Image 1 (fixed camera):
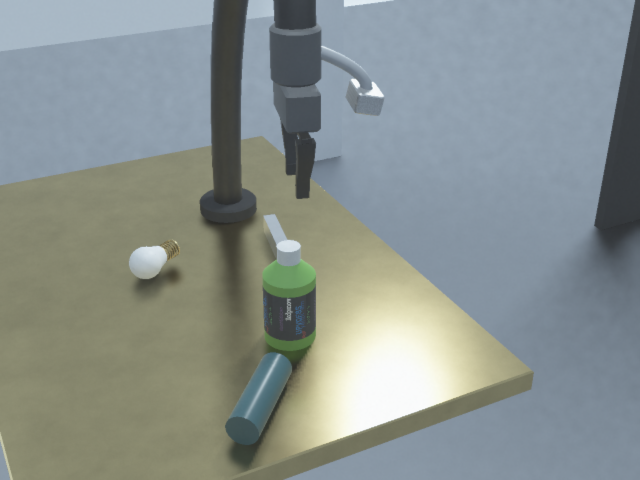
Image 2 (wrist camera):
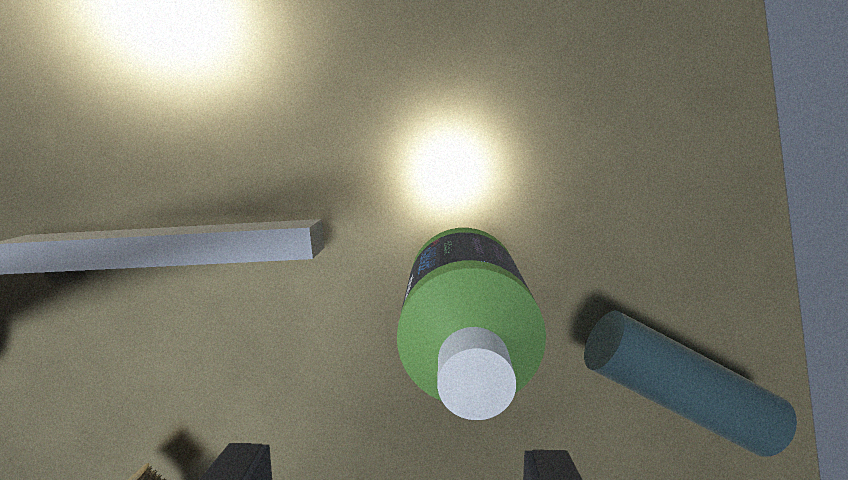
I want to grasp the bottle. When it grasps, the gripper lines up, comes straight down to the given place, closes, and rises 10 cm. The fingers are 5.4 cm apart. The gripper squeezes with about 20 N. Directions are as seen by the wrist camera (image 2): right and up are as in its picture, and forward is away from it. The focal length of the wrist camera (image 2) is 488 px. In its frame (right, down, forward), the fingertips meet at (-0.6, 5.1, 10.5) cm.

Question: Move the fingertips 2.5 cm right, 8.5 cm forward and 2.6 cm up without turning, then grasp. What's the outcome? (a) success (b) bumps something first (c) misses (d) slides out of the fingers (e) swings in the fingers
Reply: d
